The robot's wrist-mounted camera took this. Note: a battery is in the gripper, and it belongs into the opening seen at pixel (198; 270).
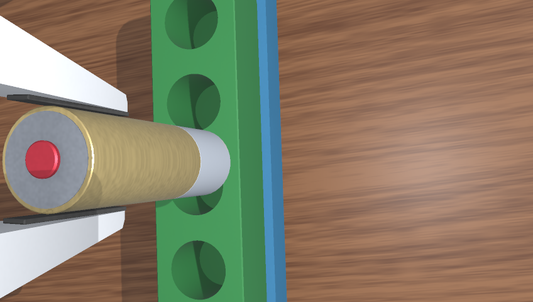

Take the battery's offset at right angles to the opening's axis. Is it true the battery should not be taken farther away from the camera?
No
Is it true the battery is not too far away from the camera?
Yes
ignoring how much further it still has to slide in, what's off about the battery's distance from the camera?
it's too close
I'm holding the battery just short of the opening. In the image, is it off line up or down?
up
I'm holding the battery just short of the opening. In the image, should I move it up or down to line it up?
down
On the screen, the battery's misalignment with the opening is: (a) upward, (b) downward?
(a) upward
